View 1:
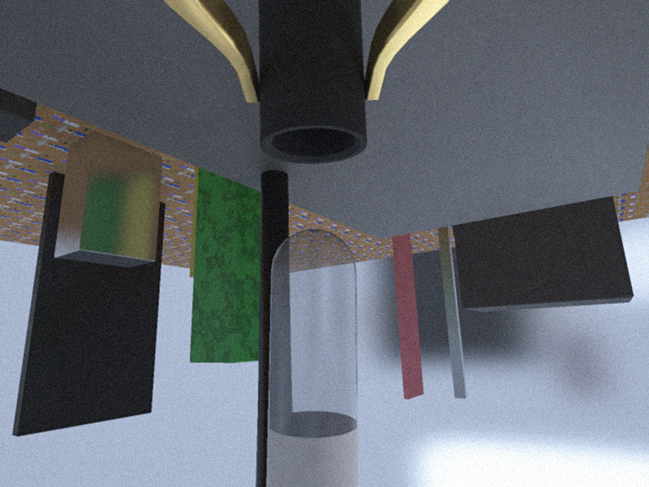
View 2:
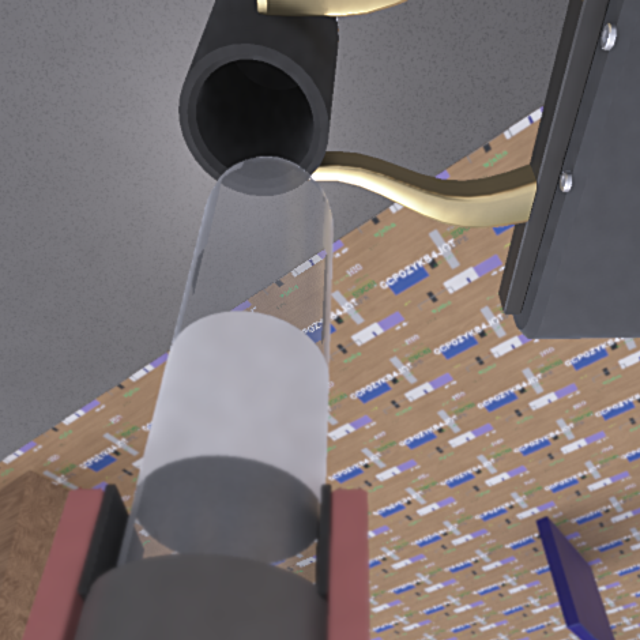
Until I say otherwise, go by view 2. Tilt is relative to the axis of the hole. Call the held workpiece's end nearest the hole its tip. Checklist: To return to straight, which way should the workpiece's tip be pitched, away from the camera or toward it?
The tip should be pitched 2° toward the camera.

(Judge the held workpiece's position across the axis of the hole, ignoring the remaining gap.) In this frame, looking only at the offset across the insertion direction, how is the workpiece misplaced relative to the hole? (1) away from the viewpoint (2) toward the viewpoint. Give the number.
2

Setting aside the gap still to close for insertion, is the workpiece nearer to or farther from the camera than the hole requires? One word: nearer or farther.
nearer

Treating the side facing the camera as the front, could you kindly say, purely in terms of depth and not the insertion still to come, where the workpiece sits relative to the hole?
In front of it

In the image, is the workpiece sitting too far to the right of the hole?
Yes

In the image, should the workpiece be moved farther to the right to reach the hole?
No
